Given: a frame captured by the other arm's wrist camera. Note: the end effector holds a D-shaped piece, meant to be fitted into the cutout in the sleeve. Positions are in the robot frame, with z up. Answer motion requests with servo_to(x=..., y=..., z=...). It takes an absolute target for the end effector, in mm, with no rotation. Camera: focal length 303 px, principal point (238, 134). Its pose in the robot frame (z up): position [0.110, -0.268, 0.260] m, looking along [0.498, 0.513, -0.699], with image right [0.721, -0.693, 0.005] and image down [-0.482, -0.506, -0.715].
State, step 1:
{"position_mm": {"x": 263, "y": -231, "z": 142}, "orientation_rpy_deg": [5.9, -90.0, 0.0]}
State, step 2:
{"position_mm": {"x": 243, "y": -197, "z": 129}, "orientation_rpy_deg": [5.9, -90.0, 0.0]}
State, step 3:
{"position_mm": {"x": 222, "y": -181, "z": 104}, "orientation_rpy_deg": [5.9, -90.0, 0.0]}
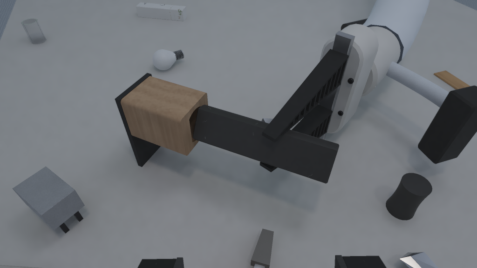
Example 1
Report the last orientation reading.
[5.9, -90.0, 0.0]
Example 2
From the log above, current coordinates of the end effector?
{"x": 222, "y": -181, "z": 104}
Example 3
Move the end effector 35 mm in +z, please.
servo_to(x=222, y=-181, z=139)
